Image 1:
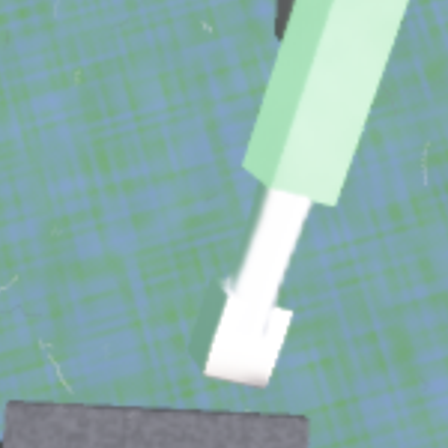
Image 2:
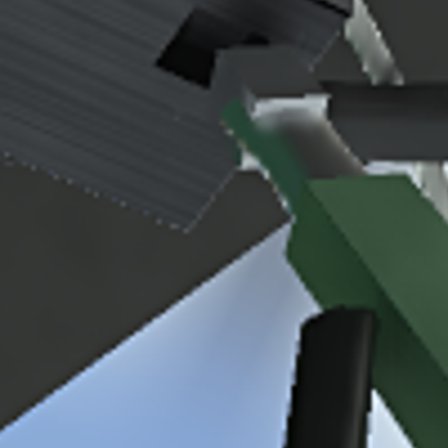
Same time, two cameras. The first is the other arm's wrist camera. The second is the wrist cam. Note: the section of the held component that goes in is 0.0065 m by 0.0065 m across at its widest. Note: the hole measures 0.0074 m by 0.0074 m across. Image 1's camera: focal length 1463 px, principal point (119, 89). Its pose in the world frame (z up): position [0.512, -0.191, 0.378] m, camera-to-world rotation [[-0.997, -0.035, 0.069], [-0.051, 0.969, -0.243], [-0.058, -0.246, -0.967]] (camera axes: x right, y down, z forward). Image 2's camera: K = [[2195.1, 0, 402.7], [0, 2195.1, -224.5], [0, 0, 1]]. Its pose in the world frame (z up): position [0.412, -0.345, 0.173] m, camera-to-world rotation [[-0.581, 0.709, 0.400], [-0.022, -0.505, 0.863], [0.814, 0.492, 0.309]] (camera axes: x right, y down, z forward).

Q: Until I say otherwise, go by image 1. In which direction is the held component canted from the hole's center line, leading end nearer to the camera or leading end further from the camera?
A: further

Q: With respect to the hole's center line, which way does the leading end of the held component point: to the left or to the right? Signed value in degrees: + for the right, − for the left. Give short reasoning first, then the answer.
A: Leading end at (224, 370)
30 mm back along its center line: (322, 82)
If it were straight, that would be at (234, 74)
The difference has a component of 84.5 px to the right
At about 10.12 px/mm, that's 84.5 / 10.12 = 8.3 mm
Its back end leans asin(8.3 / 30) = 16° that way, so its leading end points to the left
So: -16

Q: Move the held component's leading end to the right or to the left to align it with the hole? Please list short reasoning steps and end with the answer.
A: Leading end at (224, 370), hole at (204, 410)
Gap along the axis ≈ 3.9 mm
Pushed straight in, it lands at (223, 411)
Its miss has a component of 19.2 px to the right
Scale that way ≈ 10.17 px/mm
Offset = 19.2 / 10.17 = 1.9 mm
So: left

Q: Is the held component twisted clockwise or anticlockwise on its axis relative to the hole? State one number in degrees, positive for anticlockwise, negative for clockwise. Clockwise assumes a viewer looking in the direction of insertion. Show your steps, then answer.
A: Across its leading end, its midline runs from (194, 363) to (254, 377)
Matched to the hole, that would run from (193, 360) to (256, 380)
So it's rolled about 16° anticlockwise
So: 16

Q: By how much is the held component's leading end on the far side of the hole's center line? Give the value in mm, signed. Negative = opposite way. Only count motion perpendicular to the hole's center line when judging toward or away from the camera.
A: -2.1

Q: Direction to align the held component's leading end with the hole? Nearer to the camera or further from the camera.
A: further
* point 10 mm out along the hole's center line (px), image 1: (207, 309)
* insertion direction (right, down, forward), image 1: [-0.05, 0.97, -0.22]
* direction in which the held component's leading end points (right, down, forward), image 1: [-0.30, 0.94, 0.13]
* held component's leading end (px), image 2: (244, 78)
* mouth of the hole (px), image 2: (212, 53)
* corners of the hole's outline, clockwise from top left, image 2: (195, 5), (271, 40), (228, 99), (152, 65)
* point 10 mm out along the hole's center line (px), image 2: (208, 130)
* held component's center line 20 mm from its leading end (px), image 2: (349, 218)
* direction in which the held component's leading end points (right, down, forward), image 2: [-0.46, -0.42, 0.78]
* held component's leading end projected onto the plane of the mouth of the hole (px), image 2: (245, 49)

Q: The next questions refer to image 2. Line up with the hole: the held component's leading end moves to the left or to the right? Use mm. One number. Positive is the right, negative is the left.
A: -2.8

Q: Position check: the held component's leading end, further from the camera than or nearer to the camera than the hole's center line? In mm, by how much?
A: 0.5 mm nearer
